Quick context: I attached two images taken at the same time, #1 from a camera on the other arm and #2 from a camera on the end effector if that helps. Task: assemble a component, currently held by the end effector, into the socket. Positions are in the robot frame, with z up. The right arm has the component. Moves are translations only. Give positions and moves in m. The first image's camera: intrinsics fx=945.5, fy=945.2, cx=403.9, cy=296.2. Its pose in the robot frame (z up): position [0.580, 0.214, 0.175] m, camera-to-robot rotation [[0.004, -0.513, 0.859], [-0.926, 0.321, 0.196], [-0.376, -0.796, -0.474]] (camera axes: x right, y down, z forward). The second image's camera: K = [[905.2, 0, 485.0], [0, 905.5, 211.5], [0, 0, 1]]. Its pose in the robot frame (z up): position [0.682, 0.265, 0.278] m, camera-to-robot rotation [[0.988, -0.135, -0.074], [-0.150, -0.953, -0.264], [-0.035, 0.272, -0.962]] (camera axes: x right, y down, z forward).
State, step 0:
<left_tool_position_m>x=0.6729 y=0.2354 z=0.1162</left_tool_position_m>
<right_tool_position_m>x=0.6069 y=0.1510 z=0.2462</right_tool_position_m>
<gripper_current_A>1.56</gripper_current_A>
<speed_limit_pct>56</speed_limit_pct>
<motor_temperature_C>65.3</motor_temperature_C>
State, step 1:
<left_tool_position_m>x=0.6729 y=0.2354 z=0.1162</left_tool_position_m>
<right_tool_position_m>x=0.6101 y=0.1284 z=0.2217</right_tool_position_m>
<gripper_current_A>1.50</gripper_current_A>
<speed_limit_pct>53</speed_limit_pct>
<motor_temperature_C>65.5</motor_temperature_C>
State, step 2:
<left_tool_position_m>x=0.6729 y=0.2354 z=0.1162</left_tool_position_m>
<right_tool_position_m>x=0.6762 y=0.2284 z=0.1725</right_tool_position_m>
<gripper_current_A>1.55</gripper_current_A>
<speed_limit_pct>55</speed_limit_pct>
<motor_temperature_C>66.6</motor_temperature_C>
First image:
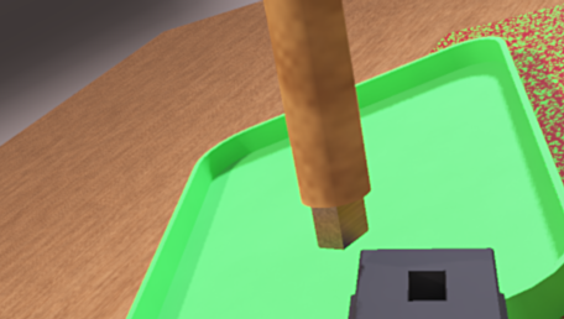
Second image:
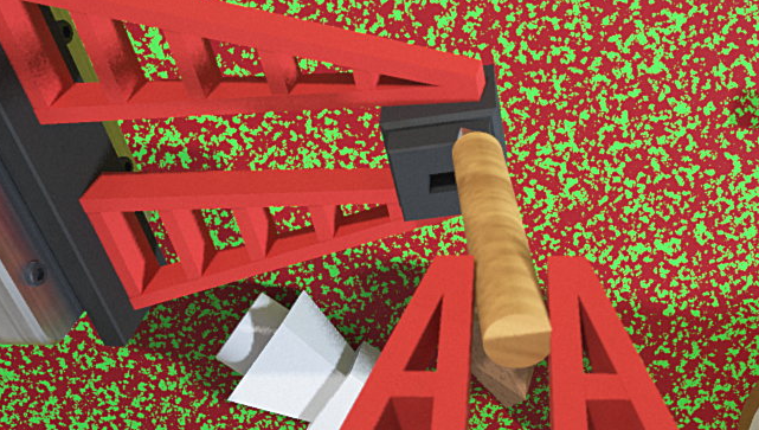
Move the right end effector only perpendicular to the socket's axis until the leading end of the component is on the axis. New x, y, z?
x=0.6698 y=0.2201 z=0.1693
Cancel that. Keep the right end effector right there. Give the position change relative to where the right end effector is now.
x=0.0000 y=0.0000 z=0.0000
